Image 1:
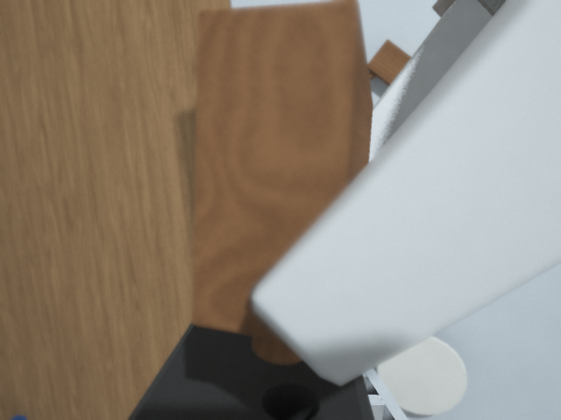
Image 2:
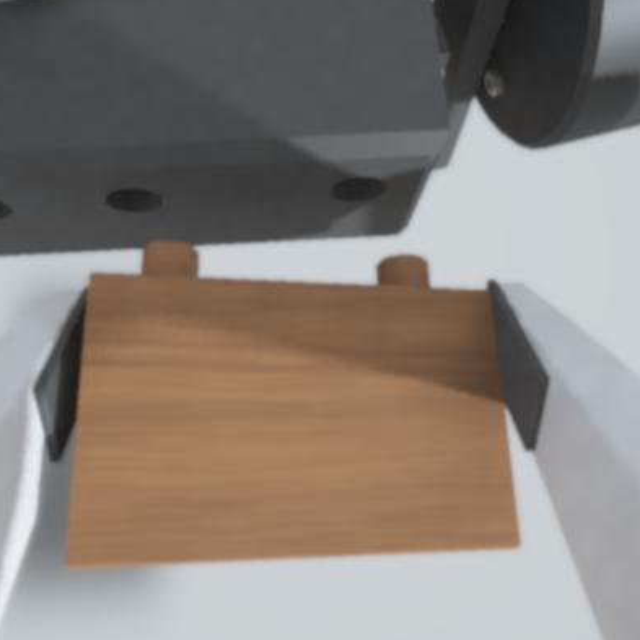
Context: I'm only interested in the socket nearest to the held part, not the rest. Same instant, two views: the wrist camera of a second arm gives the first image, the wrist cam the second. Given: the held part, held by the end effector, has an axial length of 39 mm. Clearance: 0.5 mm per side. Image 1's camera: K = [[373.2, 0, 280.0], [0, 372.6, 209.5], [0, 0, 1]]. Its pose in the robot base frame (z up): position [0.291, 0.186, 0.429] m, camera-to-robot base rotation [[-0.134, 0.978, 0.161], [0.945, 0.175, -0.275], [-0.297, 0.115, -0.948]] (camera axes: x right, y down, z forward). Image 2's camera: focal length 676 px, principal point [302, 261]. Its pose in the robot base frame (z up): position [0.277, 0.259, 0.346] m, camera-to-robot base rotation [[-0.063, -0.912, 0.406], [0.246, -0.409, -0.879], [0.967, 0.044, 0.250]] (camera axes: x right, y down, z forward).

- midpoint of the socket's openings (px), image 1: [293, 344]
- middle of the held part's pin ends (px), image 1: [306, 306]
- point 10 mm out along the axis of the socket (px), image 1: [295, 295]
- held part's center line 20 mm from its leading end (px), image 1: [313, 190]
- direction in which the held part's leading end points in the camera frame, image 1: [-0.05, 0.99, 0.12]
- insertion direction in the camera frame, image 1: [-0.03, 0.99, 0.15]
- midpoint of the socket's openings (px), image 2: [247, 195]
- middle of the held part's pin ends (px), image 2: [290, 255]
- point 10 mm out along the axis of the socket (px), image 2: [249, 259]
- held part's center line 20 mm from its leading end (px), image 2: [293, 399]
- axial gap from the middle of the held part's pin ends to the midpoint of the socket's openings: 10 mm
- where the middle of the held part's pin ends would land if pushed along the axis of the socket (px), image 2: [286, 187]
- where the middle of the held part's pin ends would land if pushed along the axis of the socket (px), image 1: [304, 362]
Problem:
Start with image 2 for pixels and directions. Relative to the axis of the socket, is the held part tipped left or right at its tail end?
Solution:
left
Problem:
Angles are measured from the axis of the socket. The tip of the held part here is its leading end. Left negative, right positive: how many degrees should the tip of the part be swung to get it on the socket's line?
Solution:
-2°
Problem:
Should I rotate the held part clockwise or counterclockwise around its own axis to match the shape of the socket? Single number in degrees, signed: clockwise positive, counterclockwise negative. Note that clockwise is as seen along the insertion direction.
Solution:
-12
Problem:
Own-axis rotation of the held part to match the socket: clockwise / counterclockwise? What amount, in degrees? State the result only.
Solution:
12° counterclockwise
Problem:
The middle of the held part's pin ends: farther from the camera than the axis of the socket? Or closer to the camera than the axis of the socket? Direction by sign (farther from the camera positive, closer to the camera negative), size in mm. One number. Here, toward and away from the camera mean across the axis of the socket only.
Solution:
-2
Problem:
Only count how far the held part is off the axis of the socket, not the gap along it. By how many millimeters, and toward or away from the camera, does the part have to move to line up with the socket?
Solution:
2 mm away from the camera.
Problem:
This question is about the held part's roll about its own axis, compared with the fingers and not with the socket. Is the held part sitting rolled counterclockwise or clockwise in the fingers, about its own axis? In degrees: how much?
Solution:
12° clockwise
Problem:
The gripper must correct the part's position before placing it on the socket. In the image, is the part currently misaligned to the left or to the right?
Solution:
To the right
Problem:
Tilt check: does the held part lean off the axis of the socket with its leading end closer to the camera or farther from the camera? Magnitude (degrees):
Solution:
1° farther
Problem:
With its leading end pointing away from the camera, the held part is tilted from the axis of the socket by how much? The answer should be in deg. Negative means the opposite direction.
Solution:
1
